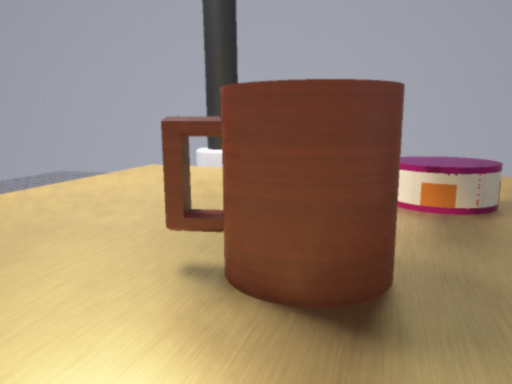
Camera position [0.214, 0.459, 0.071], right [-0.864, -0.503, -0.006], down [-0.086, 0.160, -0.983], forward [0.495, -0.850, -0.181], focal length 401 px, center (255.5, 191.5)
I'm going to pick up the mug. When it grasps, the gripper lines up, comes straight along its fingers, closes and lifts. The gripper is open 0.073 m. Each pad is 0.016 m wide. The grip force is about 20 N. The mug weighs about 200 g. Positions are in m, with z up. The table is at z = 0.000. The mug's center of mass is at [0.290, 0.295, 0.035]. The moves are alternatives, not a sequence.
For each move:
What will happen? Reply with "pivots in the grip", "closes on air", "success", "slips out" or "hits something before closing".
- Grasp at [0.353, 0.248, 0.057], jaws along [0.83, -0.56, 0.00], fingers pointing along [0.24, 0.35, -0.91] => hits something before closing
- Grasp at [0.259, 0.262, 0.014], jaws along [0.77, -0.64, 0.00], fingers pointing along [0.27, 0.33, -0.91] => slips out
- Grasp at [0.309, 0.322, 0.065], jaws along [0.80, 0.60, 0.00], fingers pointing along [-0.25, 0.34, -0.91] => success
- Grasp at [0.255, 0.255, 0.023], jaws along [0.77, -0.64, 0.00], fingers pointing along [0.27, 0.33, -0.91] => closes on air
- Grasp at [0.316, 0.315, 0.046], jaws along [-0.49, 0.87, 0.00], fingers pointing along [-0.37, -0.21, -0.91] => success
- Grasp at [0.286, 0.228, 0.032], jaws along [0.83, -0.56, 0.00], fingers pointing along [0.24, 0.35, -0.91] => closes on air
